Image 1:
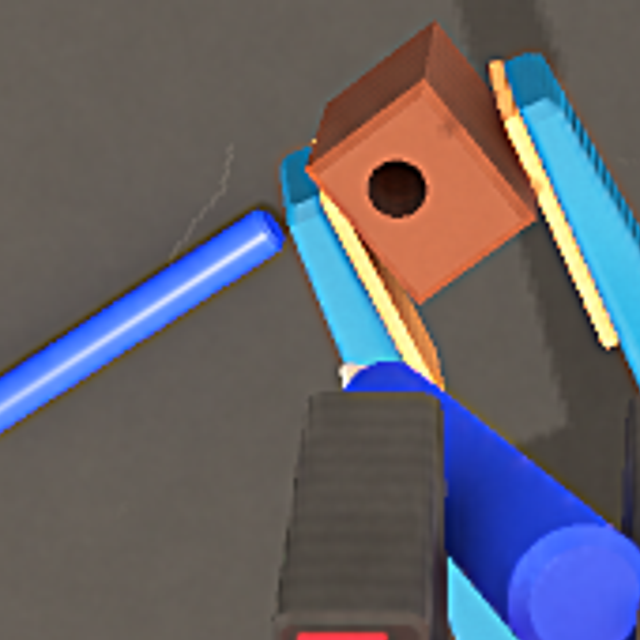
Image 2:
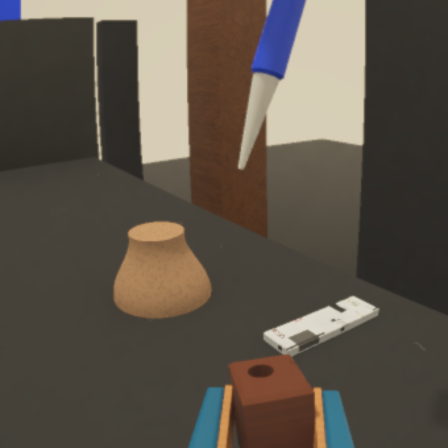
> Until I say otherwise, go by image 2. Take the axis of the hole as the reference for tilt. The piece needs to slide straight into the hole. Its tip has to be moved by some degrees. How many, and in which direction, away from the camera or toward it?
7 degrees, away from the camera.
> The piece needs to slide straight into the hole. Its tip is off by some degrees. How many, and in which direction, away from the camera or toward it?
7 degrees, toward the camera.
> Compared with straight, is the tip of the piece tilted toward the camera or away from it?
The tip is tilted 7° toward the camera.
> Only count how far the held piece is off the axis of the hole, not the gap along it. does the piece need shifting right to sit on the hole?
yes
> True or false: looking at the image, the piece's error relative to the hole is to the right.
False
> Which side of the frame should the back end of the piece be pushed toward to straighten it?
Left
